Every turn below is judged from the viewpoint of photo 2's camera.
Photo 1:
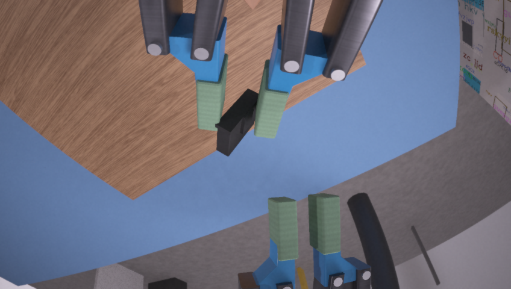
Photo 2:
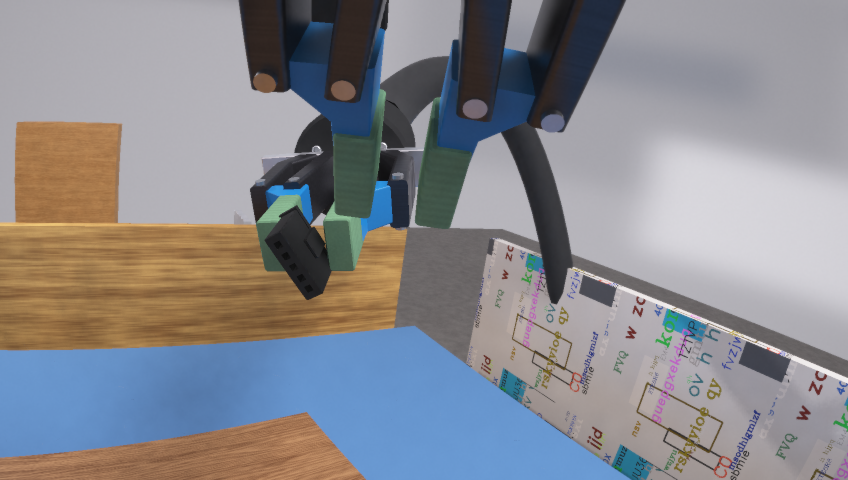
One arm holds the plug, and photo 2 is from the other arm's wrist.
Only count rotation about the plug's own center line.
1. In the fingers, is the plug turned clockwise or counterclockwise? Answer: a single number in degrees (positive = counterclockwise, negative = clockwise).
26
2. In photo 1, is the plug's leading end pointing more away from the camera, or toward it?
away
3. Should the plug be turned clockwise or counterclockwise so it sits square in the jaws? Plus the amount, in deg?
clockwise, 26°
